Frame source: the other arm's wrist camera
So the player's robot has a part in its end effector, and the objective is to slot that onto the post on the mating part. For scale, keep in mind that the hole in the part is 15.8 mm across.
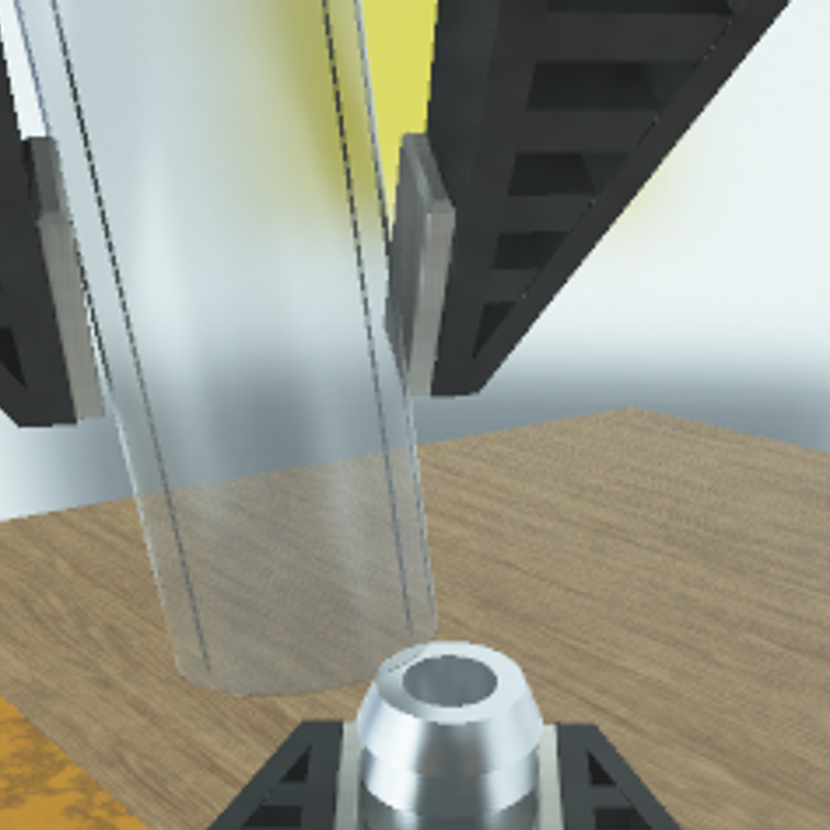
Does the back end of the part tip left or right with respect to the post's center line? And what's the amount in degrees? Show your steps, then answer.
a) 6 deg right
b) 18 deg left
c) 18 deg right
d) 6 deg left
Leading end at (308, 643)
30 mm back along its center line: (227, 199)
If it were straight, that would be at (274, 210)
The difference has a component of 52.9 px left
At about 16.51 px/mm, that's 52.9 / 16.51 = 3.2 mm
Its back end leans asin(3.2 / 30) = 6° that way, so its leading end points right
So: d

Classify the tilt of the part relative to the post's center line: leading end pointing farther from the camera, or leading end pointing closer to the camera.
closer

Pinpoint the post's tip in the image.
(450, 680)

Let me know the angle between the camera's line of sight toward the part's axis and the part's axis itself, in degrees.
69 deg

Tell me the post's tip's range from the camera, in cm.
9.8 cm

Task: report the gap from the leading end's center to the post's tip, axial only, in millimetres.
4.4 mm

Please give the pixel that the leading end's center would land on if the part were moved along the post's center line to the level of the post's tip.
(312, 691)

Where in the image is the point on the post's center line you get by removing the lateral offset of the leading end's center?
(450, 632)
